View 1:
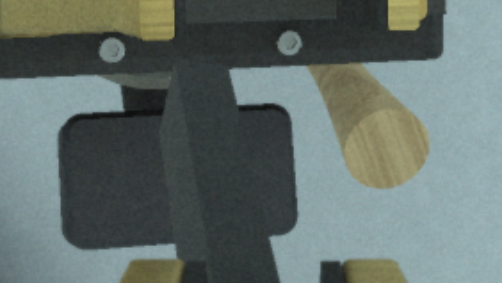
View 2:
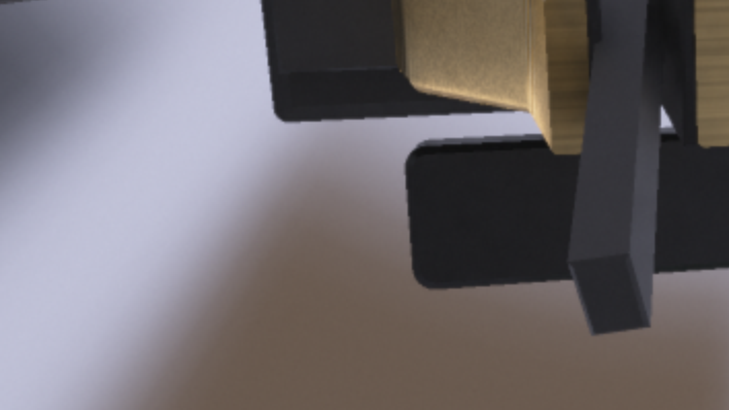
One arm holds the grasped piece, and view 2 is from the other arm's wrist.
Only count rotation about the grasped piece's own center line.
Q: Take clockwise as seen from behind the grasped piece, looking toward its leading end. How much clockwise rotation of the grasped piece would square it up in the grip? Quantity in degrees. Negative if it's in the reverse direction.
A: -13
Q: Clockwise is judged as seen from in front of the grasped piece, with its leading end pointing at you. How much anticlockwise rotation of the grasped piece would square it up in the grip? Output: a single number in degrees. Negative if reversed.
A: -13
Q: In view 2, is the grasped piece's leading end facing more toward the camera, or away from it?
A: toward
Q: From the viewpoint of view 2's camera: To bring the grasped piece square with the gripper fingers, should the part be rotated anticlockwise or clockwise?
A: clockwise
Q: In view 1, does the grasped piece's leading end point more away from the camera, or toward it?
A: away
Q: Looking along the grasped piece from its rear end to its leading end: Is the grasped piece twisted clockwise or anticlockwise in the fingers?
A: clockwise
